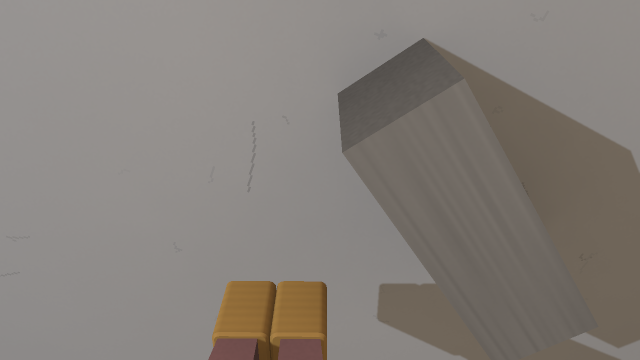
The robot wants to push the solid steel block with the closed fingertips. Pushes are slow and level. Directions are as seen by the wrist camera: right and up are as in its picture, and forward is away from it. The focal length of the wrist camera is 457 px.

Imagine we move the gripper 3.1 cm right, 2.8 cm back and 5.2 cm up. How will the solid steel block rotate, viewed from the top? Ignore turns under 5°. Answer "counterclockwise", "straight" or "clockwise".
clockwise

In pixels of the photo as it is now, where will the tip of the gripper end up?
(461, 14)

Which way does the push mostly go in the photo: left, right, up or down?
up

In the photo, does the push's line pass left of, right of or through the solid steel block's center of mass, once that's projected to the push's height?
Left of it

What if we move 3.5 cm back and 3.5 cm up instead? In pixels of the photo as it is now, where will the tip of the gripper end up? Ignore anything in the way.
(254, 118)
